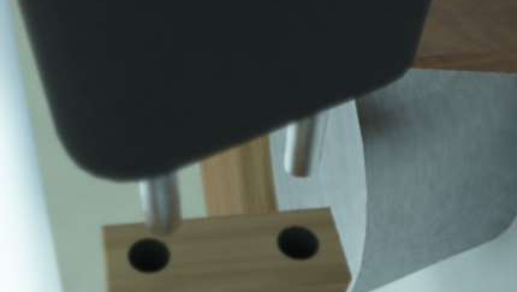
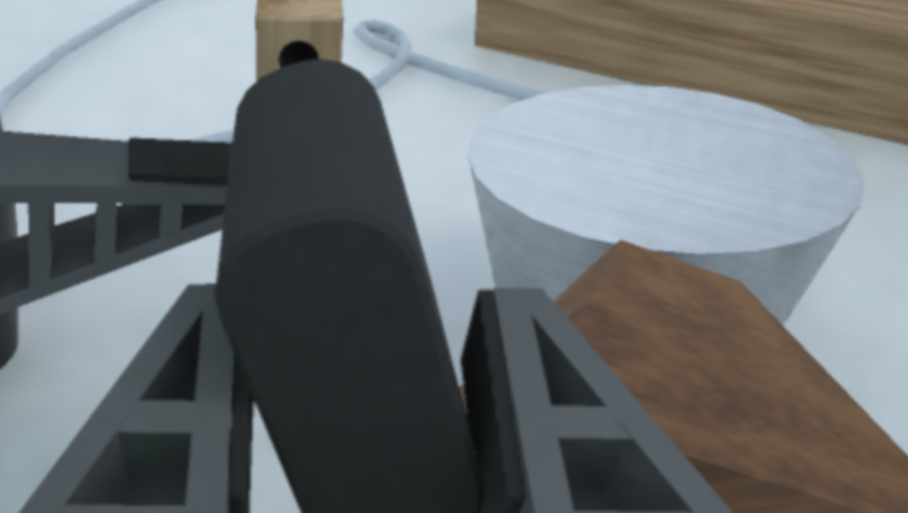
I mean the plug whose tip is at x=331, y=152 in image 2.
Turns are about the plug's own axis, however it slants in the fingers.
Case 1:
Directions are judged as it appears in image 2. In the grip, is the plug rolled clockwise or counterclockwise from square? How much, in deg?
18° counterclockwise

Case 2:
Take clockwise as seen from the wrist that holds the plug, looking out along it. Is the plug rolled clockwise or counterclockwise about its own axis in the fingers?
counterclockwise

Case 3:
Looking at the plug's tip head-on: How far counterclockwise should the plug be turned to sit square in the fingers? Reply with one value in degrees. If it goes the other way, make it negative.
18

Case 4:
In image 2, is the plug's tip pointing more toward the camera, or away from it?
away
